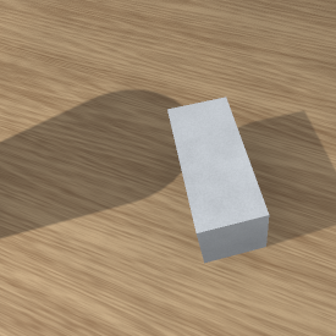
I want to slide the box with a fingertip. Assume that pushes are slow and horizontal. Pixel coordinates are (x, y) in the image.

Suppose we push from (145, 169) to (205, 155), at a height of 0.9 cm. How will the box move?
It slides, and turns clockwise by about 25° (seen from above).
